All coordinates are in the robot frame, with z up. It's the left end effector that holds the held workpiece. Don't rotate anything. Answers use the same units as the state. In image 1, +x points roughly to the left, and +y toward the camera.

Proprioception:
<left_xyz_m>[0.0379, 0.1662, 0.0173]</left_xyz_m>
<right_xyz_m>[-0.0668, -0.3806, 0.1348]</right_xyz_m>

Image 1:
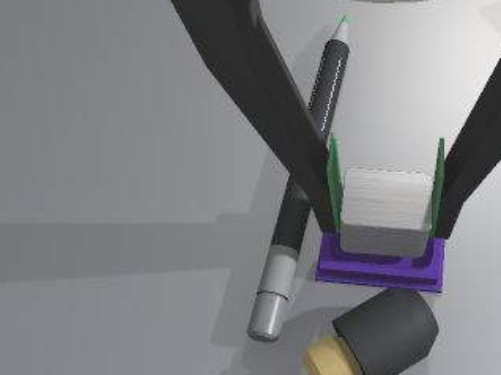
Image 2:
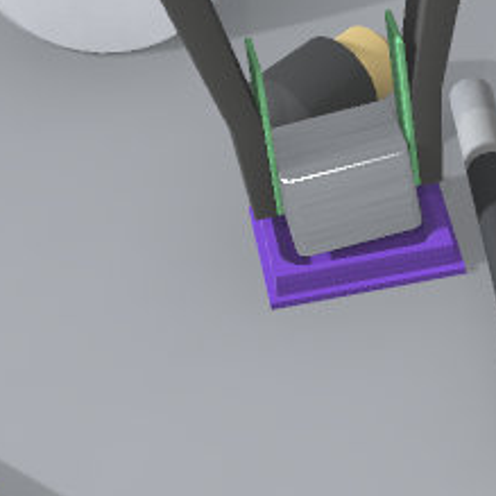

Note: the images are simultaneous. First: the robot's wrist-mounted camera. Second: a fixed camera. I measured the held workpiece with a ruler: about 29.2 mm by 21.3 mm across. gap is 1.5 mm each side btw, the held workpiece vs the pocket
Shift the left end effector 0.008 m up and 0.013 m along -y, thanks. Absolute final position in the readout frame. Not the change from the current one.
[0.0379, 0.1532, 0.0253]

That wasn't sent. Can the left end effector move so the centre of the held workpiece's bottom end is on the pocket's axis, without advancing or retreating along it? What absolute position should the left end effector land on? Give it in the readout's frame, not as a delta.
[0.0379, 0.1669, 0.0173]
